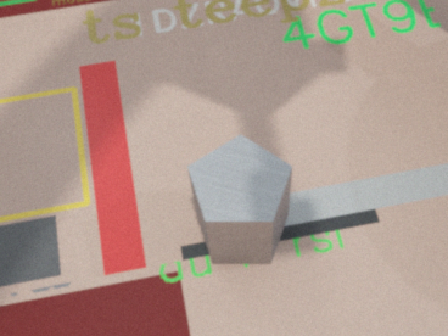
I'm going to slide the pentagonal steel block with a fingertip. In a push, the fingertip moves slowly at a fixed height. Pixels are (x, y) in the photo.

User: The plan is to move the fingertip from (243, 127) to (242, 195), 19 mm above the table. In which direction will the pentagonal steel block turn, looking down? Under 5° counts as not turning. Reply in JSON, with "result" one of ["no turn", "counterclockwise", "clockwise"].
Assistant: {"result": "no turn"}
